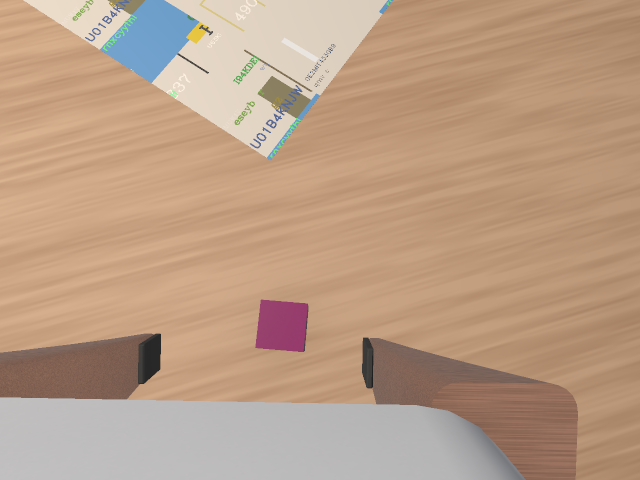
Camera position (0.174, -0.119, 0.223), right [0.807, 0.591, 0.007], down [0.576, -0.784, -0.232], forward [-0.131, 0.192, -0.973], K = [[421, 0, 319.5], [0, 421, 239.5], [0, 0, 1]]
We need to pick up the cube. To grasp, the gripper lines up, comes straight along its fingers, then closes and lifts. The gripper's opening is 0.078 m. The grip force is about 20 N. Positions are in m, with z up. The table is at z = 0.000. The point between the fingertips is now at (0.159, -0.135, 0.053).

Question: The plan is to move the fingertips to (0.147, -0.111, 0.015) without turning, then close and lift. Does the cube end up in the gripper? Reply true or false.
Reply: true
